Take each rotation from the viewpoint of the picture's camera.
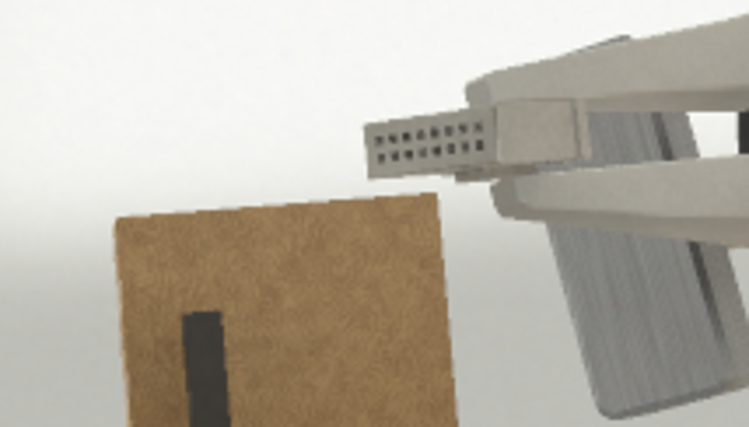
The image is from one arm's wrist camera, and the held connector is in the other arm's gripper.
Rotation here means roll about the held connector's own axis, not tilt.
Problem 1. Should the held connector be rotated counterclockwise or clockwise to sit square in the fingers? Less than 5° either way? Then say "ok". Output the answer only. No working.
Counterclockwise
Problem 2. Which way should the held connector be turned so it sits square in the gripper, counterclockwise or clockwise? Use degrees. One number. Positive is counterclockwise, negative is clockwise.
11
